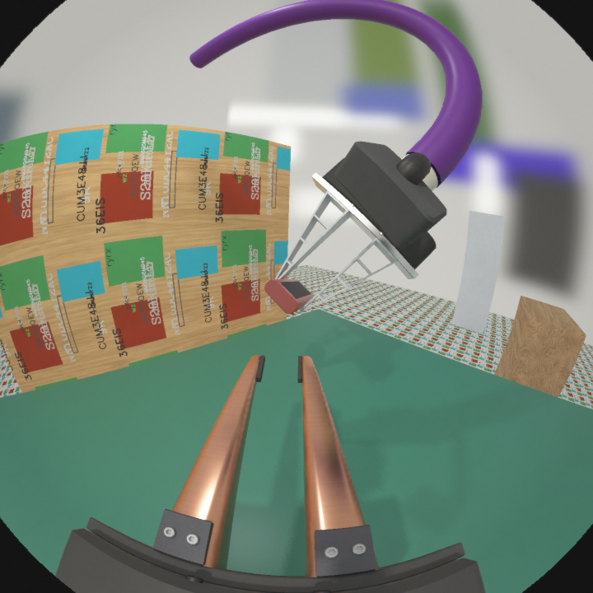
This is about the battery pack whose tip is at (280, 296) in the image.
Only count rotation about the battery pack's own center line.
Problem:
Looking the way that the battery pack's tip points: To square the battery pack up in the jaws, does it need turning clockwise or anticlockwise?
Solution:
anticlockwise
